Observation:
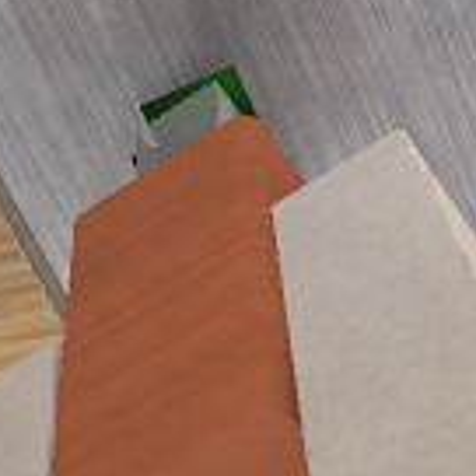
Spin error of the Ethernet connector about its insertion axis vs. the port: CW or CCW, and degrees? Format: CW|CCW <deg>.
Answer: CCW 10.0
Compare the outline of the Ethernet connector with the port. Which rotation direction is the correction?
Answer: Clockwise
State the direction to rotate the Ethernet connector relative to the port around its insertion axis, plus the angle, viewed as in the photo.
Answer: clockwise, 10.0°
